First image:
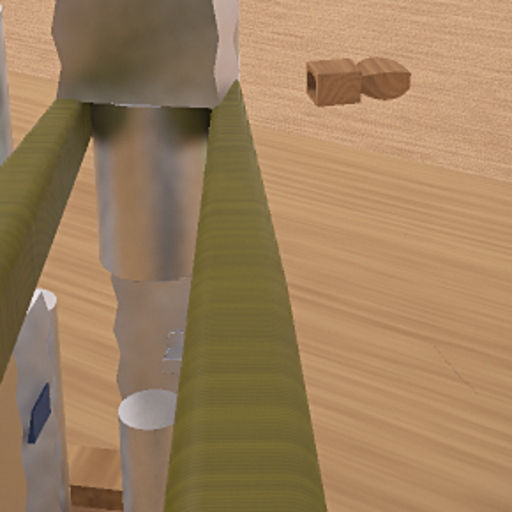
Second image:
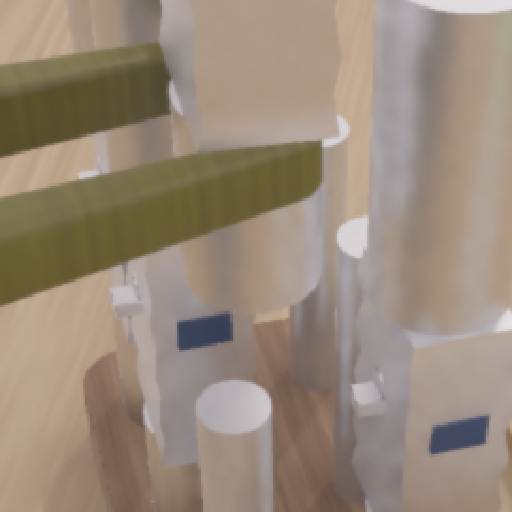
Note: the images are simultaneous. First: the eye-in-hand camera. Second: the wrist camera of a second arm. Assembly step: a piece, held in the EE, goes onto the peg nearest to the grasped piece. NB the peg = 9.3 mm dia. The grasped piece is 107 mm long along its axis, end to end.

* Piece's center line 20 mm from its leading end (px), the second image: (247, 121)
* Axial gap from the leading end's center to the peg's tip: 22.4 mm
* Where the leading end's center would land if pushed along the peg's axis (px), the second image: (256, 408)
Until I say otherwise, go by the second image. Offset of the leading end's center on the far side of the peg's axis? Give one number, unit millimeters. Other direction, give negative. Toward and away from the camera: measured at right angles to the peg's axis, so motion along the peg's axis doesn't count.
-0.5
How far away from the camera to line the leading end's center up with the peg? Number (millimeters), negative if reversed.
0.5
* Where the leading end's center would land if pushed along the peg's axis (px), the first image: (163, 398)
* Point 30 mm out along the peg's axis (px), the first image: (143, 211)
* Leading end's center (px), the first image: (157, 254)
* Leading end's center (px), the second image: (252, 269)
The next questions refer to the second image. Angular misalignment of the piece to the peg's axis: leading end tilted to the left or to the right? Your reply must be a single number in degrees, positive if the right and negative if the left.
0
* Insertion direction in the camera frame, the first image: [0.00, 0.95, 0.31]
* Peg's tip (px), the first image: (151, 408)
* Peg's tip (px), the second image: (233, 406)
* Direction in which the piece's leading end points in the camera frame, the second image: [-0.01, 0.71, 0.71]
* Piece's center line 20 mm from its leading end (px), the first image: (152, 115)
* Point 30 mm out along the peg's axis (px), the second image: (224, 214)
